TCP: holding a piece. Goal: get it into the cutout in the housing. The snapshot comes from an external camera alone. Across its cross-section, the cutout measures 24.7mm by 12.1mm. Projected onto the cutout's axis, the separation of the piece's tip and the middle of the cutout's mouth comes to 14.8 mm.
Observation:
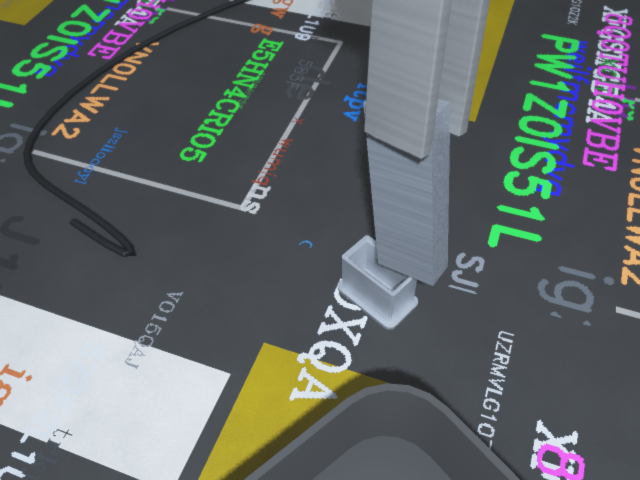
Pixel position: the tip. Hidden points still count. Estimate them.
(412, 265)
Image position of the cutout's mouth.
(379, 264)
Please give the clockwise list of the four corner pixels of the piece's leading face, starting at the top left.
(393, 245), (447, 266), (432, 286), (378, 263)
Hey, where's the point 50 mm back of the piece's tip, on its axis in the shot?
(408, 160)
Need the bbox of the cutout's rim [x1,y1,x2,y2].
[348, 240, 411, 290]
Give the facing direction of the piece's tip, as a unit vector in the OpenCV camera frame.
[0.12, 0.73, 0.68]
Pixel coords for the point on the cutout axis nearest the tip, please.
(381, 242)
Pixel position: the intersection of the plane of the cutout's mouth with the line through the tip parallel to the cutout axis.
(409, 286)
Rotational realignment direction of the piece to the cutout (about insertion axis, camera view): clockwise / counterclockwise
clockwise
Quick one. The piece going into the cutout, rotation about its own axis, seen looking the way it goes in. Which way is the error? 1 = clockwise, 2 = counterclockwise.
2
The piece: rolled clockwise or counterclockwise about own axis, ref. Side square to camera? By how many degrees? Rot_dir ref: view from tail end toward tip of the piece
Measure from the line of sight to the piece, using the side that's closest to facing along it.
clockwise, 32°
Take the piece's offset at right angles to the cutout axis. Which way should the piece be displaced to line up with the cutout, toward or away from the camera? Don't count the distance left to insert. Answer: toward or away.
away
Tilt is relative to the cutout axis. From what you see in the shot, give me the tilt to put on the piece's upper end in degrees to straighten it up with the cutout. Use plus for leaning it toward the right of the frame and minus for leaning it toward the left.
7°
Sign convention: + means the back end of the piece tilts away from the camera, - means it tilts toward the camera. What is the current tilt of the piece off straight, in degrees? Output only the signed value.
+8
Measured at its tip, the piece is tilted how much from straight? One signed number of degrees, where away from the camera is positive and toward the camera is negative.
-8°
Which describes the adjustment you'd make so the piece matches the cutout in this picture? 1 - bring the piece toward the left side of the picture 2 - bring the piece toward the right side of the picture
1
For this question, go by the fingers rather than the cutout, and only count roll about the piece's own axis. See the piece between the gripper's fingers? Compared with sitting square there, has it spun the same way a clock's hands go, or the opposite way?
It has spun the opposite way to a clock's hands, by 8°.
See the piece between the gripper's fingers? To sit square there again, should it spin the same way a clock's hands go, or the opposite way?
It should spin the same way as a clock's hands, by 8°.
